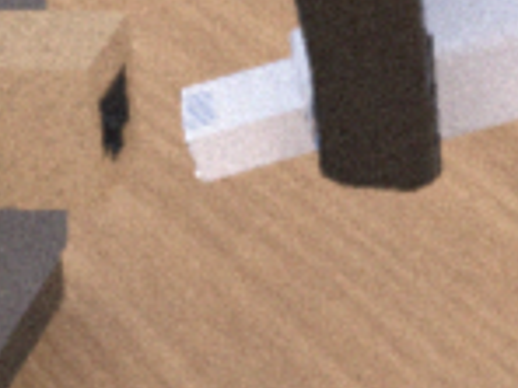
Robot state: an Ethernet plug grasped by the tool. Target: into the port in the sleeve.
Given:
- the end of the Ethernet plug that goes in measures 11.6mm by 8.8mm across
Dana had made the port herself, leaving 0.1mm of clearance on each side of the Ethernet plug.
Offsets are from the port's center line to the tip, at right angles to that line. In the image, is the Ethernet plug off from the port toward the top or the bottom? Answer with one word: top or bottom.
bottom

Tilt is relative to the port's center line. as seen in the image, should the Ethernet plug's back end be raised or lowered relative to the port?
it should be lowered.

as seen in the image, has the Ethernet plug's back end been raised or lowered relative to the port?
it's been raised.

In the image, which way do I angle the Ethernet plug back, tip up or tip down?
Tip up

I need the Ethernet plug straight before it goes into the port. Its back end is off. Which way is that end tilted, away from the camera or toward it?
Away from the camera.

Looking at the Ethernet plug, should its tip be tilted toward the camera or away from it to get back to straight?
away

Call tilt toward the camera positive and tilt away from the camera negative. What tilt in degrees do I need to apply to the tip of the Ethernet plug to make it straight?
-8.9°

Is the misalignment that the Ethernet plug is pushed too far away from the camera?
No
